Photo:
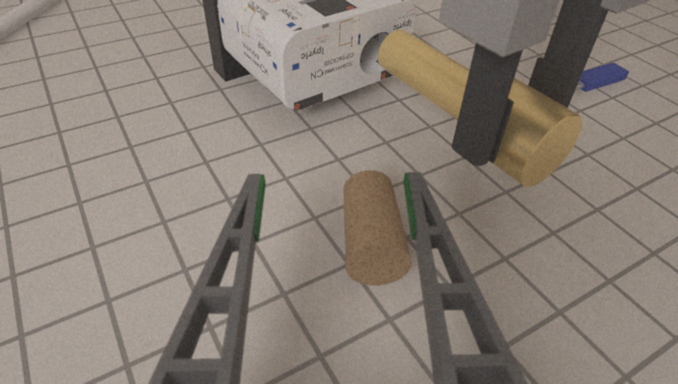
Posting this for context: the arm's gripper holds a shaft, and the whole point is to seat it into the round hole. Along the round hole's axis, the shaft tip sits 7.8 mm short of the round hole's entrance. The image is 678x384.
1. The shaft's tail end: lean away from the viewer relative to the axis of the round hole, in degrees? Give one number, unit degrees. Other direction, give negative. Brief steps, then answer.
If it were straight, the shaft would be seen about 50° from end-on
It's seen about 50° from end-on
Its tail end leans 50 - 50 = 0°
=> 0
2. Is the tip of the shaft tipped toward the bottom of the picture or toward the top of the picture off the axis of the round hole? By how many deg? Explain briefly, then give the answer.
Tip at [394, 49]
50 mm back along its center line: [472, 100]
If it were straight, that would be at [472, 100]
The difference has a component of 0.0 px toward the bottom of the picture
At about 2.55 px/mm, that's 0.0 / 2.55 = 0.0 mm
Its tail end leans asin(0.0 / 50) = 0° that way
=> 0°
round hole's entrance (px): [377, 53]
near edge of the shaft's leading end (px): [382, 41]
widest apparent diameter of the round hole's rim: 46 px
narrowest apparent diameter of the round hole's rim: 30 px
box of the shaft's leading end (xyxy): [377, 29, 410, 69]
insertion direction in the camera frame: [-0.58, -0.58, 0.57]
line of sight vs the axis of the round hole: 48°
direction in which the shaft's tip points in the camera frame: [-0.58, -0.58, 0.57]
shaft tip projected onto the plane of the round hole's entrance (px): [383, 43]
